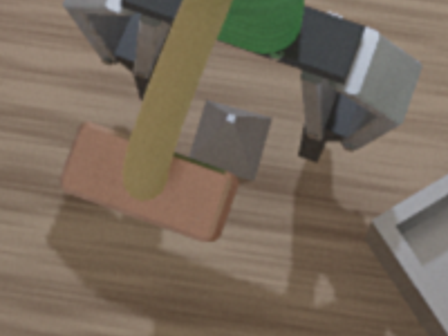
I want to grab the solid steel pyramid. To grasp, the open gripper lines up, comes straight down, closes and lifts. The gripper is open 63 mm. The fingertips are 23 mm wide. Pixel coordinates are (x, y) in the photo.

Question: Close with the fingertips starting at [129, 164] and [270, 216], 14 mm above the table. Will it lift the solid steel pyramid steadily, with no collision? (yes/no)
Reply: no
